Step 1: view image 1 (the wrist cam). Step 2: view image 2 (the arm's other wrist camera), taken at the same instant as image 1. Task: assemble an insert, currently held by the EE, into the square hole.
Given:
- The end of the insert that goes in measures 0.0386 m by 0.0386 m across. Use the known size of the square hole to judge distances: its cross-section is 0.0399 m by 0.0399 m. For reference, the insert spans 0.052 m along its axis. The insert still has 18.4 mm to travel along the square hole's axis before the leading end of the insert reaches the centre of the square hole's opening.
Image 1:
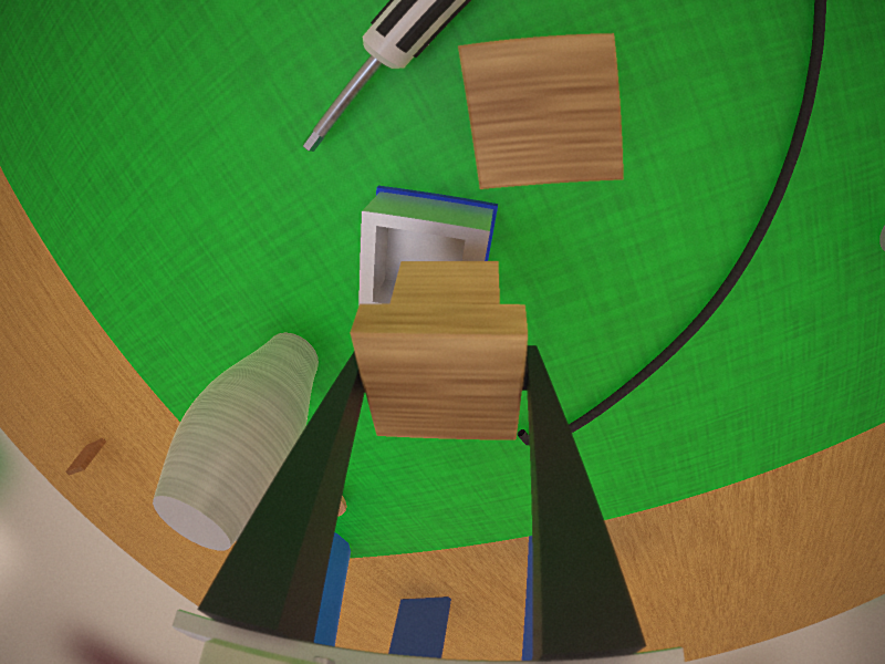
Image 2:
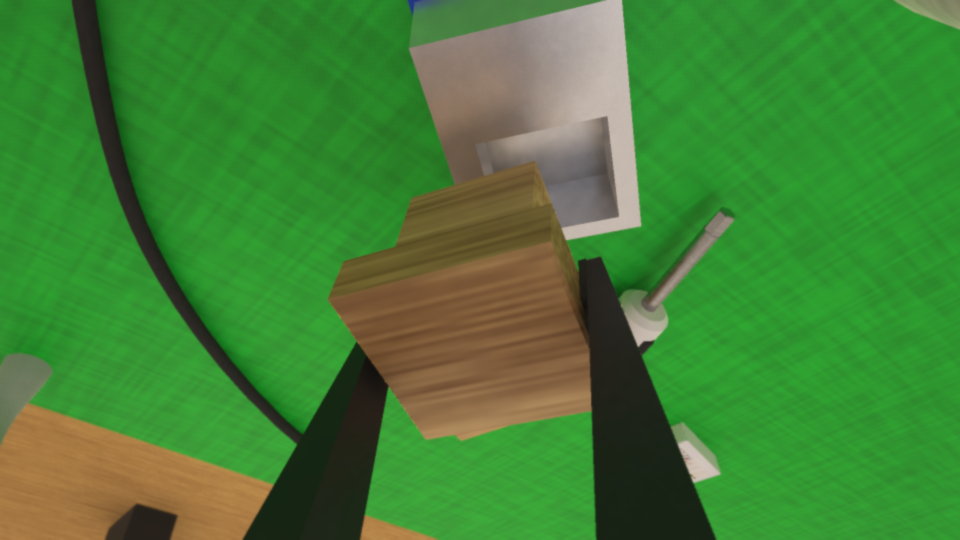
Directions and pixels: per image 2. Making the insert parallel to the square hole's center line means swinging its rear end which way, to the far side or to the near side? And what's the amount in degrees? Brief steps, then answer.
If it were straight, the insert would be seen about 42° from end-on
It's seen about 36° from end-on
Its rear end leans 42 - 36 = 6° to the near side, so its leading end points to the far side
Answer: far side, 6°
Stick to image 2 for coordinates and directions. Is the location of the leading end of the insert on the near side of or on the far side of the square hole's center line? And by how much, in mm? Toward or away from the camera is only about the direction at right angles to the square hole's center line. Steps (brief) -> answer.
Image 2: leading end at (495, 232), square hole at (550, 182)
Image 1: leading end at (451, 299), square hole at (416, 272)
Let g be the gap along the axis, d the offset away from image 2's camera, and s the offset to the right in image 2
s ≈ -18.6 mm
In image 2 it looks 11.8 mm out along the axis: 0.62 g + 0.79 d + 0.06 s = 11.8
In image 1 it looks 4.4 mm out along the axis: 0.49 g - 0.86 d + 0.15 s = 4.4
Solving: g = 18.2 mm, d = 2.0 mm
Answer: far side, 2.0 mm
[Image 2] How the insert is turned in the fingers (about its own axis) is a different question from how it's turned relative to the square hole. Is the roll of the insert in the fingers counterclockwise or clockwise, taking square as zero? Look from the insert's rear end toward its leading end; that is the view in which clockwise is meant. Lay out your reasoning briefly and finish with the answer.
Across its leading end, its midline runs from (438, 247) to (556, 215)
Square in the fingers, that would run from (439, 249) to (555, 213)
So it's rolled about 2° clockwise
Answer: clockwise
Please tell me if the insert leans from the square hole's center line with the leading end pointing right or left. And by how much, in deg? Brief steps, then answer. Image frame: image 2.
Leading end at (495, 232)
50 mm back along its center line: (479, 351)
If it were straight, that would be at (502, 366)
The difference has a component of 20.8 px left
At about 4.06 px/mm, that's 20.8 / 4.06 = 5.1 mm
Its rear end leans asin(5.1 / 50) = 6° that way, so its leading end points right
Answer: right, 6°
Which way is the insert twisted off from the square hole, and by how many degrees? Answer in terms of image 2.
Counterclockwise, 9°
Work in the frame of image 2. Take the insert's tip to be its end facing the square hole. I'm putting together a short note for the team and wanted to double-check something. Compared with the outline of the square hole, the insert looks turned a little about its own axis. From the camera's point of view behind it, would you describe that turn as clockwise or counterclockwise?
Counterclockwise
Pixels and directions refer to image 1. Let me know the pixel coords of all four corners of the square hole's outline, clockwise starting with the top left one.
(376, 225), (465, 239), (453, 316), (372, 301)
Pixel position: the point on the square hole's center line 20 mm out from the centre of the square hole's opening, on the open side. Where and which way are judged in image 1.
(406, 293)
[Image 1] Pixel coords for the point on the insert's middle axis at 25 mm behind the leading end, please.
(447, 340)
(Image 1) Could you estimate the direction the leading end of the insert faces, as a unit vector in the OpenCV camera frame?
[0.07, -0.67, 0.74]
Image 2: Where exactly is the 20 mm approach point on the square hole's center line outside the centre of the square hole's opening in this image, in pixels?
(557, 223)
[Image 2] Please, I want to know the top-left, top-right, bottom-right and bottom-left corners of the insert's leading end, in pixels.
(411, 197), (535, 160), (575, 264), (462, 292)
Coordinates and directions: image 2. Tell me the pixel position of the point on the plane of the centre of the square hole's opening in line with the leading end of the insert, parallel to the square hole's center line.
(493, 194)
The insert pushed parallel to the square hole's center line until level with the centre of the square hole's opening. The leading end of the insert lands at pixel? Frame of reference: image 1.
(456, 279)
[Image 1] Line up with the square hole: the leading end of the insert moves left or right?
left
